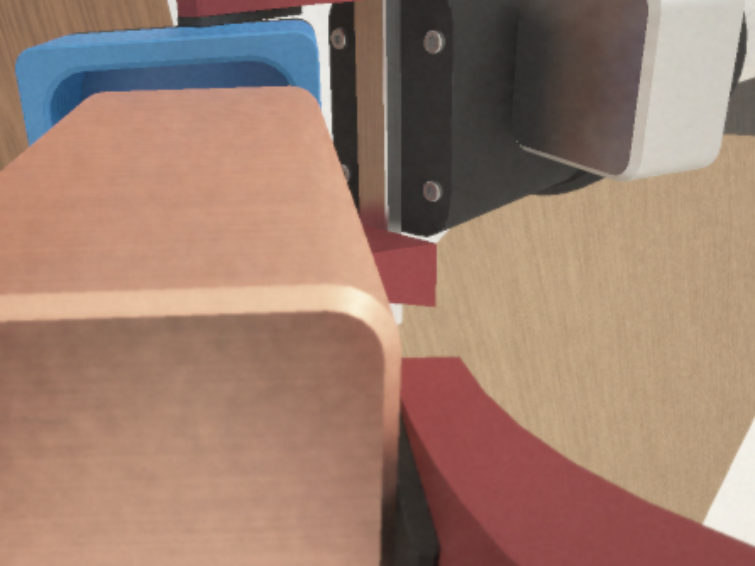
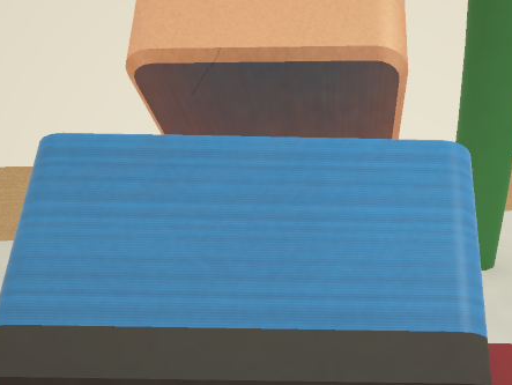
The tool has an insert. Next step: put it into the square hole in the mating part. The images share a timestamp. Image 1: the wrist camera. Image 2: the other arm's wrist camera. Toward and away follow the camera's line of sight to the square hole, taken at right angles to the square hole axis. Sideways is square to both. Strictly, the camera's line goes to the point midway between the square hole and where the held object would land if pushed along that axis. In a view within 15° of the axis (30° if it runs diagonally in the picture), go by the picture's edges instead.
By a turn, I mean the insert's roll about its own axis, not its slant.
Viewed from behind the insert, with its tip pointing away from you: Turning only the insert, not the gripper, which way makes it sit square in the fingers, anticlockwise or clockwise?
clockwise
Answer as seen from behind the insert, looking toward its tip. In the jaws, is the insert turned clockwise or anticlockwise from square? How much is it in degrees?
anticlockwise, 2°
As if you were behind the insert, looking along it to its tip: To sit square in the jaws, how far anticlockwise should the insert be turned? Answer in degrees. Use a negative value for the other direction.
-2
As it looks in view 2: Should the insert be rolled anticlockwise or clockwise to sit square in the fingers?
anticlockwise
